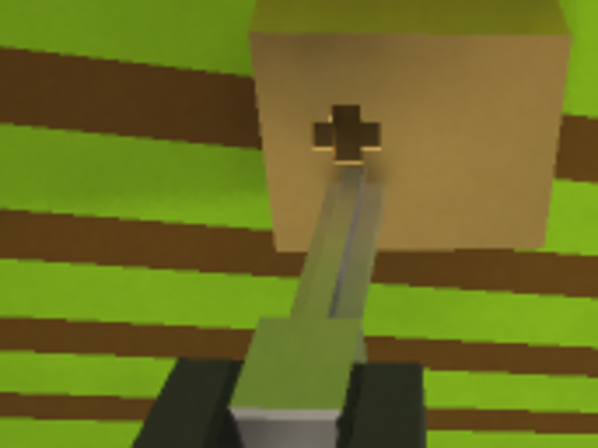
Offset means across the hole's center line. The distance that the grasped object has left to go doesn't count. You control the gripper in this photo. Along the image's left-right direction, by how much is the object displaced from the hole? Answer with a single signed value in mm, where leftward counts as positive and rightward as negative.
-2.6 mm
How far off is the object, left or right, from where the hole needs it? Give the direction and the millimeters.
2.6 mm right
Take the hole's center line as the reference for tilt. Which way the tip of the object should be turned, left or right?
It should be turned to the left.
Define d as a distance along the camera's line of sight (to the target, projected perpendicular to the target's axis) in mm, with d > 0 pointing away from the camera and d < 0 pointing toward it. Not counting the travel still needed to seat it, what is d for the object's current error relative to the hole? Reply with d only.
10.8
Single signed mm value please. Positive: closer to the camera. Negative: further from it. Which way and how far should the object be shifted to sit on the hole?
10.8
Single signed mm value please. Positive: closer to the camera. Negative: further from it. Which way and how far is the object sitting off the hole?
-10.8
